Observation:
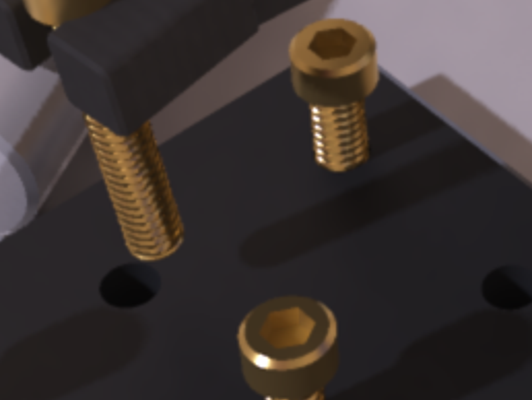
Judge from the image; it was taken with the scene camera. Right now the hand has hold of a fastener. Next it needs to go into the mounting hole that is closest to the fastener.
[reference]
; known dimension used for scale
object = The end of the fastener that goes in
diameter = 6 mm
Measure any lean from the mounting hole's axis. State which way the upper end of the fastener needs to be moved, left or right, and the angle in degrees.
Right, 5.9 degrees
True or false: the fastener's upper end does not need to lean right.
false
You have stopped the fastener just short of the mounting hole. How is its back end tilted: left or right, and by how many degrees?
Left, 5.9°
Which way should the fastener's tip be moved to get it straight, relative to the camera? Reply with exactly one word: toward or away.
toward
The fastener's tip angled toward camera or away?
away
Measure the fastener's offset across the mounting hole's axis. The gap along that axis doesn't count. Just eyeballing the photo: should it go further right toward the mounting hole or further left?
It should go further left.
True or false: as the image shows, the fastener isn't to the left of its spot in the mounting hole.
True
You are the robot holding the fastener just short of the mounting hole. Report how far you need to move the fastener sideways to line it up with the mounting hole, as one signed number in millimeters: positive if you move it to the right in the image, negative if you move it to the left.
-3.3 mm
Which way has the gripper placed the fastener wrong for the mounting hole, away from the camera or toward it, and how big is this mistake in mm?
Toward the camera, 2.3 mm.
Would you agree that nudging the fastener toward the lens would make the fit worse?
Yes
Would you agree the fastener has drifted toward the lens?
Yes
